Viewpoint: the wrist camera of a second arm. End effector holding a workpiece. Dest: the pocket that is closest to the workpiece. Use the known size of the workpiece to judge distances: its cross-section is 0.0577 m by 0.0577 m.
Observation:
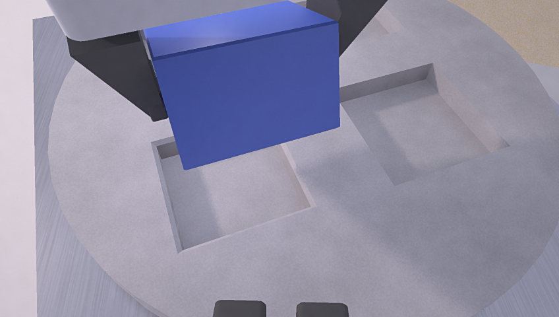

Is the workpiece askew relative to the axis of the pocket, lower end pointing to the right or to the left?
right
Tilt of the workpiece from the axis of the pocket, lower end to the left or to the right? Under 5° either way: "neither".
neither
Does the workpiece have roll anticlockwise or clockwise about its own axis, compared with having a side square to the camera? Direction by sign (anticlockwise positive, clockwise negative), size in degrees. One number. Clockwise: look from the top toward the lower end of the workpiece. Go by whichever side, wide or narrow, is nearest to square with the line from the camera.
12
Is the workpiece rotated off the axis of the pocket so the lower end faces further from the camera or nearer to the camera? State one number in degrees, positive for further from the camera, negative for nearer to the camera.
-21
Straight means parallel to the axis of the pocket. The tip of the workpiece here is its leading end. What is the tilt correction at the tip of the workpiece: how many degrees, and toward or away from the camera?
21° away from the camera
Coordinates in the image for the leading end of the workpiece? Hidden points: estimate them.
(244, 116)
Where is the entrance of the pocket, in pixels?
(229, 172)
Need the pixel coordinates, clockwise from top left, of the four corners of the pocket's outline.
(155, 143), (266, 113), (311, 204), (181, 248)
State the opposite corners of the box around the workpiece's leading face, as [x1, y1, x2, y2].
[167, 79, 337, 170]
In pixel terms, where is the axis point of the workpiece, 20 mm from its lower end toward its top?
(236, 69)
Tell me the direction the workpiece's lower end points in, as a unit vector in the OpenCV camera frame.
[0.10, 0.83, 0.55]
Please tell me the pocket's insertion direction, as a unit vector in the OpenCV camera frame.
[-0.02, 0.59, 0.81]
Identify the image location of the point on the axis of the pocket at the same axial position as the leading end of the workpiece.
(220, 119)
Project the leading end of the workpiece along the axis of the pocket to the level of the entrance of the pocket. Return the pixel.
(248, 169)
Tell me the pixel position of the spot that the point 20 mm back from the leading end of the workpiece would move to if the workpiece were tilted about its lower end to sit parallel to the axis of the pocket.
(240, 79)
